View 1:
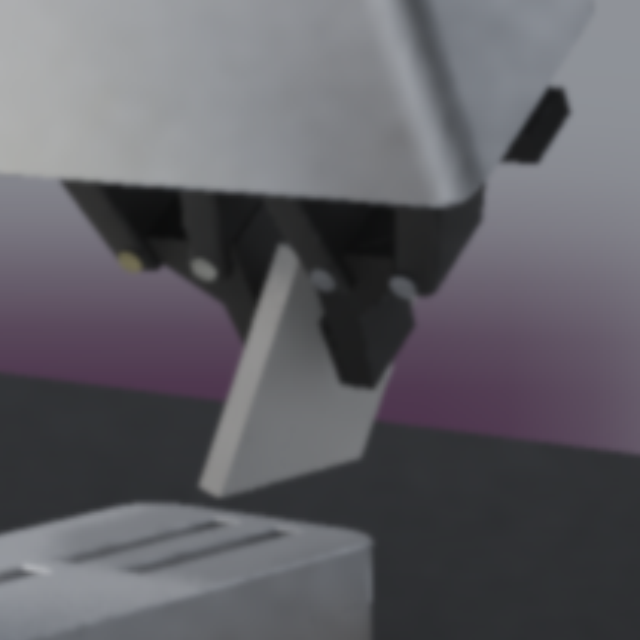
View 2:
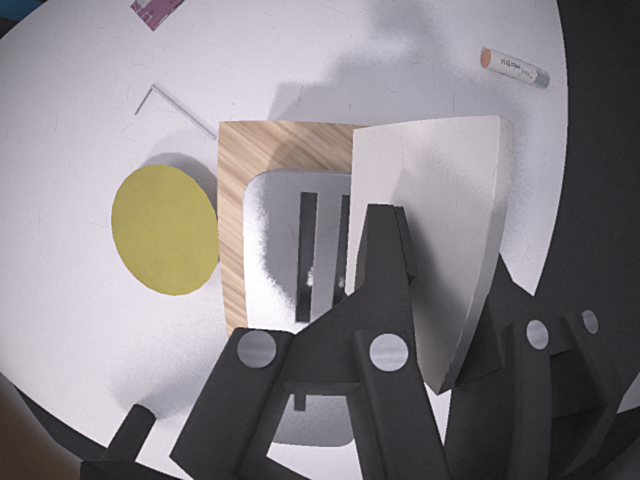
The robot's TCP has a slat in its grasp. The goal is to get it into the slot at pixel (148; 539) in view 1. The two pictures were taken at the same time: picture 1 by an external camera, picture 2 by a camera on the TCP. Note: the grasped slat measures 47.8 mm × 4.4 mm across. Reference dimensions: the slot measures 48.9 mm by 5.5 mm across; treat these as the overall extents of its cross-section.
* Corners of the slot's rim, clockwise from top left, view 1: (51, 558), (214, 517), (239, 521), (77, 563)

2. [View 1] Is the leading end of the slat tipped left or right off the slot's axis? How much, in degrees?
Left, 16 deg
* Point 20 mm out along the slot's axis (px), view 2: (300, 291)
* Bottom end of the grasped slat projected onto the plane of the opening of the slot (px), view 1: (280, 532)
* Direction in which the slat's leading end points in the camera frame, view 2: [-0.32, -0.29, 0.90]
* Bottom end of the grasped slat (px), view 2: (356, 215)
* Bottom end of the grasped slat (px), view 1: (281, 472)

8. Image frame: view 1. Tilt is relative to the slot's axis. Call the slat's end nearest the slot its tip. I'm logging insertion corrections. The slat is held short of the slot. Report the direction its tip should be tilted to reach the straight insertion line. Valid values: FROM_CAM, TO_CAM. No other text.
TO_CAM

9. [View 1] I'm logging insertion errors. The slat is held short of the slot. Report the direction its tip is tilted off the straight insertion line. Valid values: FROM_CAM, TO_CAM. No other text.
FROM_CAM
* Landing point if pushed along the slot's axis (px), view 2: (352, 208)
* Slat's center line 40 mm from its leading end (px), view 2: (460, 269)

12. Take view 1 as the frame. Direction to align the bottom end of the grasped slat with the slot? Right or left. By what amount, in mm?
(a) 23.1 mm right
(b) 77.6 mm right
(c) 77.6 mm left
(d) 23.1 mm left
d

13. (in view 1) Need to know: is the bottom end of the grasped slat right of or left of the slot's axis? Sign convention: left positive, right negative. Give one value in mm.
-23.1
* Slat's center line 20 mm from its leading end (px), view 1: (316, 369)

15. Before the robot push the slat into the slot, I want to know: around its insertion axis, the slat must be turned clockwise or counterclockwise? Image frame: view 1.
Clockwise
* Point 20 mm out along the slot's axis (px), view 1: (149, 426)
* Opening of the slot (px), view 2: (305, 263)

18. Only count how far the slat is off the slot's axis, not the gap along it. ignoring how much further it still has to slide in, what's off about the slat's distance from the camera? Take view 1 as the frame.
it's too far

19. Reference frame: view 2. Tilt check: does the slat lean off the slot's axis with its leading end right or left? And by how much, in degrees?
Left, 19 deg
